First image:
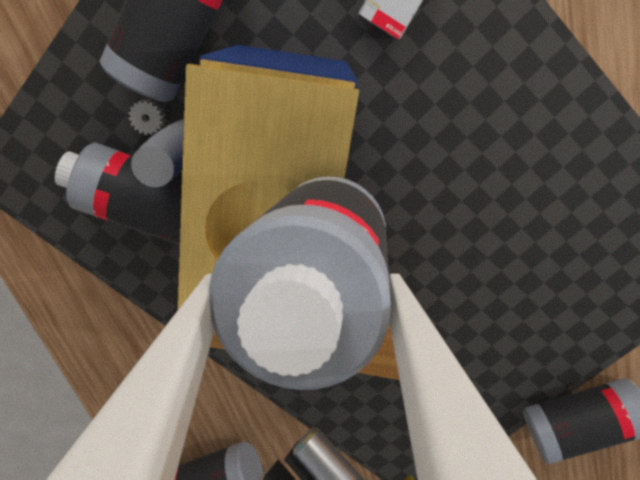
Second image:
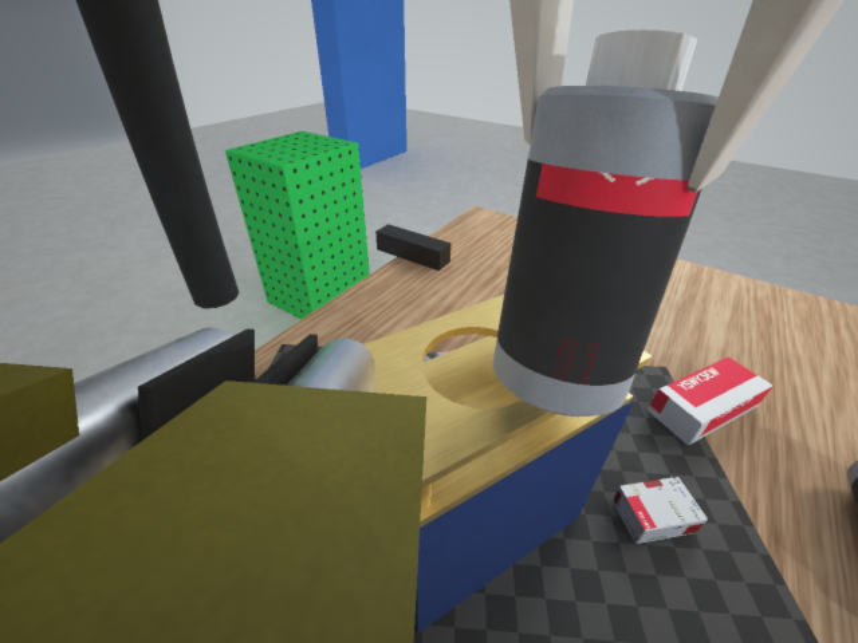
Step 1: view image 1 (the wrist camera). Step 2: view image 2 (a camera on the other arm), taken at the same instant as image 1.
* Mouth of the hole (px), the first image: (259, 232)
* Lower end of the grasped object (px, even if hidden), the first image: (330, 231)
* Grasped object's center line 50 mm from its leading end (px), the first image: (315, 265)
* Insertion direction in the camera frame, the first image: [0.00, -0.40, 0.92]
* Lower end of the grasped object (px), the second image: (556, 377)
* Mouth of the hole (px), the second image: (479, 363)
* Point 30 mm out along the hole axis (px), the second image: (486, 304)
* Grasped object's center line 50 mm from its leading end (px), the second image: (592, 239)
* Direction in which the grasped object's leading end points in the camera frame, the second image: [-0.08, 0.90, 0.43]
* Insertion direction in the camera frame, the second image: [-0.02, 0.79, 0.61]
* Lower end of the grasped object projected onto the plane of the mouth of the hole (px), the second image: (549, 402)
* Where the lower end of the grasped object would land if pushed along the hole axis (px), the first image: (329, 220)
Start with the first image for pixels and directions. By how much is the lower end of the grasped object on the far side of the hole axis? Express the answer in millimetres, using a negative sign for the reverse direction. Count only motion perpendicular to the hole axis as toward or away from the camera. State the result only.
-10.2
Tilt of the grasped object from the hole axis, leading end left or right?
Right
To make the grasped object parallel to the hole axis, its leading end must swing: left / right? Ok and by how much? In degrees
Left, 8°
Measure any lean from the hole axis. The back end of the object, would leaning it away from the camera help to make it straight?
Yes
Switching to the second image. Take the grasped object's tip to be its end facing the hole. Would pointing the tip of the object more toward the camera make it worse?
Yes
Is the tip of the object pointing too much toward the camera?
Yes
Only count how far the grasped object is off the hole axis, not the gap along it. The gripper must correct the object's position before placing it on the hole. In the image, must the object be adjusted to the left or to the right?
To the left
